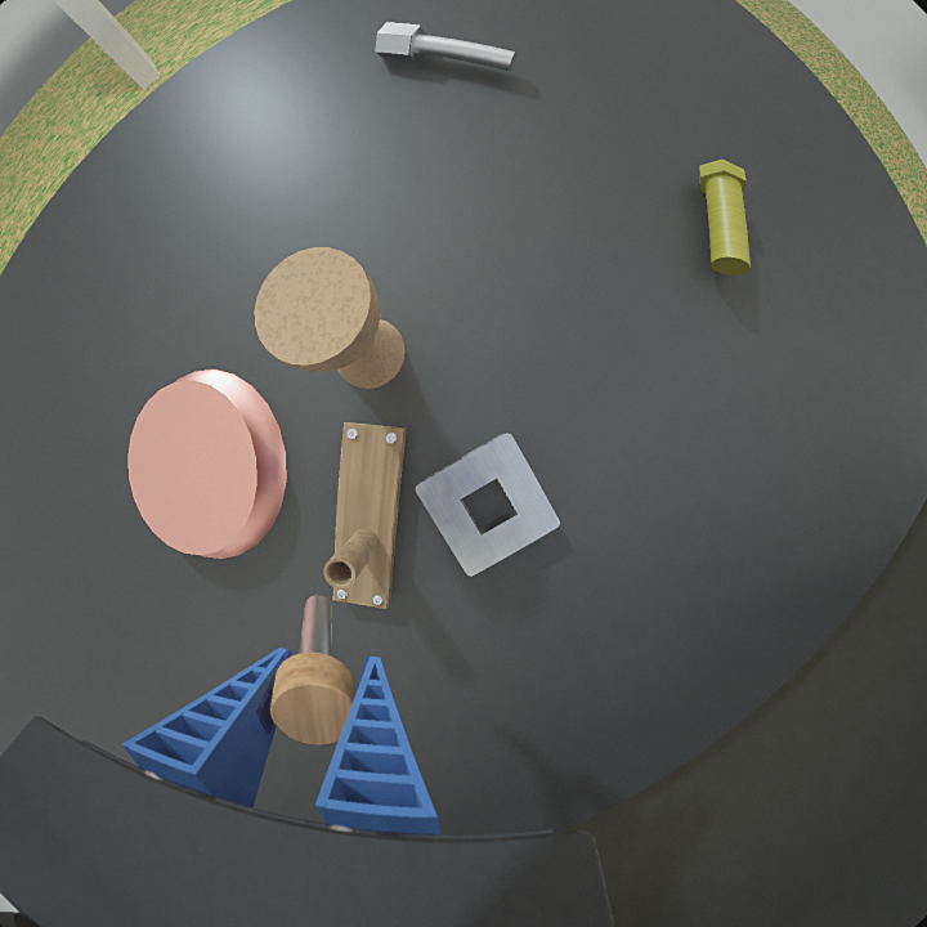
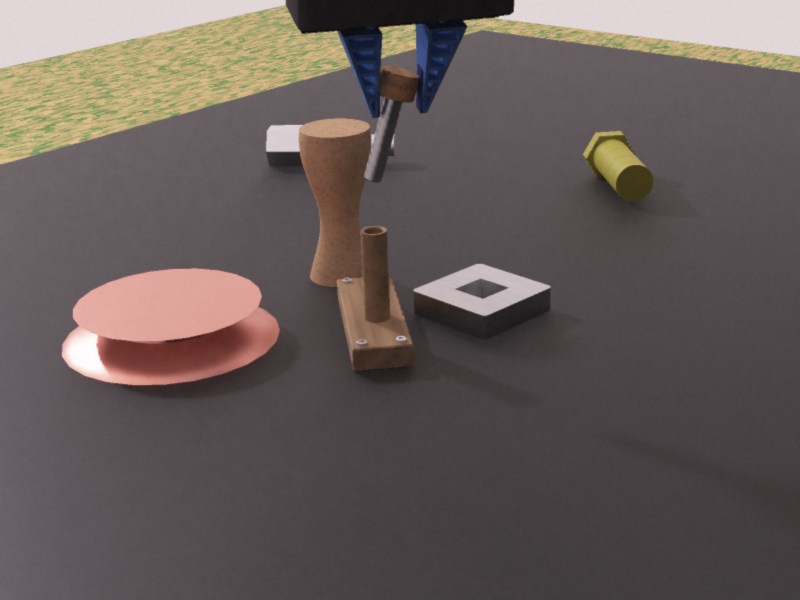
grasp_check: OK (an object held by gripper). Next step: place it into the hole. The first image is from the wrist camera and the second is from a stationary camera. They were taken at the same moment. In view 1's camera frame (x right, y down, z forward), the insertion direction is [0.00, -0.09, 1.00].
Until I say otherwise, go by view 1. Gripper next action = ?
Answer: Swing the object's tail end 17 degrees left, pivoting on its tip. Shift the object 1.9 mm toward the top of the picture. Then push it straight in.
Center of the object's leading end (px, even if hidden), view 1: (318, 605)
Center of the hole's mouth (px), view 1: (339, 573)
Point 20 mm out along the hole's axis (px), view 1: (324, 592)
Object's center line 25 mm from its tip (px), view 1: (316, 644)
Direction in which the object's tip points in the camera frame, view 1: [-0.29, -0.12, 0.95]
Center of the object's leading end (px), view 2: (372, 180)
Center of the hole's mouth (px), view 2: (373, 230)
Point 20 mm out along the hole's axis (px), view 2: (372, 193)
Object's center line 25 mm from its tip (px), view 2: (384, 133)
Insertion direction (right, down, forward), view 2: [0.03, 0.92, 0.38]
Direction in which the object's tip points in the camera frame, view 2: [-0.25, 0.91, 0.34]
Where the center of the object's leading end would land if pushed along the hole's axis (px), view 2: (374, 231)
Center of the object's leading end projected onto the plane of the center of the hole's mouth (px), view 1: (340, 578)
